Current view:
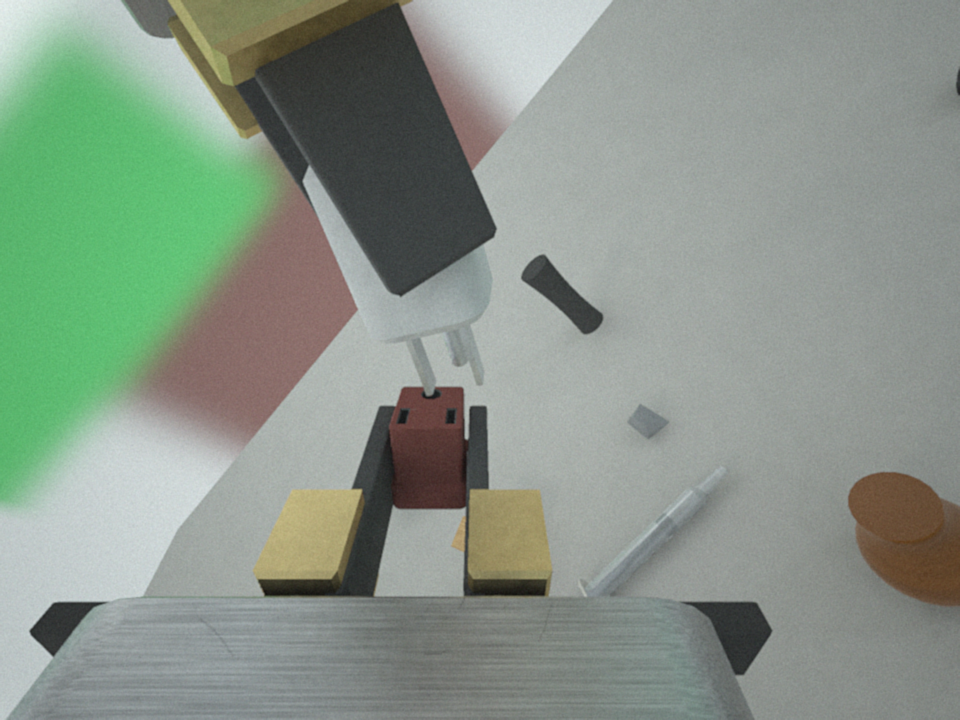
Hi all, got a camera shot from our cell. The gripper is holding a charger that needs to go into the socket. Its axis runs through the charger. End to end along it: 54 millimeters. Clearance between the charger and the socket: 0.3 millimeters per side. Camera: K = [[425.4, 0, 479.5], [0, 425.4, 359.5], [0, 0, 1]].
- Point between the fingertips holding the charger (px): (412, 255)
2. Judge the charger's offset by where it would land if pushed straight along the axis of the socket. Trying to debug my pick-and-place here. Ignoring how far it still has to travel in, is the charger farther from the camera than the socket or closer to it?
Closer
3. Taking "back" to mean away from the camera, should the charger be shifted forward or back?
back
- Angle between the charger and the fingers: 10 degrees
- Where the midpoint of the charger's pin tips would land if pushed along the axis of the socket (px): (459, 412)
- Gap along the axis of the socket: 11.6 mm
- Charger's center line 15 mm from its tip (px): (440, 321)
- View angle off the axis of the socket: 57 degrees
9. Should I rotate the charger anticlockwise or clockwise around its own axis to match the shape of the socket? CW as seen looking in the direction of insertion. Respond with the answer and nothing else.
Anticlockwise
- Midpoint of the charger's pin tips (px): (458, 374)
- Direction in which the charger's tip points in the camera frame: [0.27, 0.86, 0.44]
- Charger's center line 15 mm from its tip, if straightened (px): (457, 319)
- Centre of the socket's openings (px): (429, 405)
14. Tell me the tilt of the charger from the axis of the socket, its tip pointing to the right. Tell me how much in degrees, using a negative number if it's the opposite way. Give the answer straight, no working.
+15
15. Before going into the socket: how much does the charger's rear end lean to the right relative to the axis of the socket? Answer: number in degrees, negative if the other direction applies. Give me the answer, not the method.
-15
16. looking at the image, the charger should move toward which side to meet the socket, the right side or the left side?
the left side
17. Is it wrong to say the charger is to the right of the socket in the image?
No
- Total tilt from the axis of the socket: 16 degrees
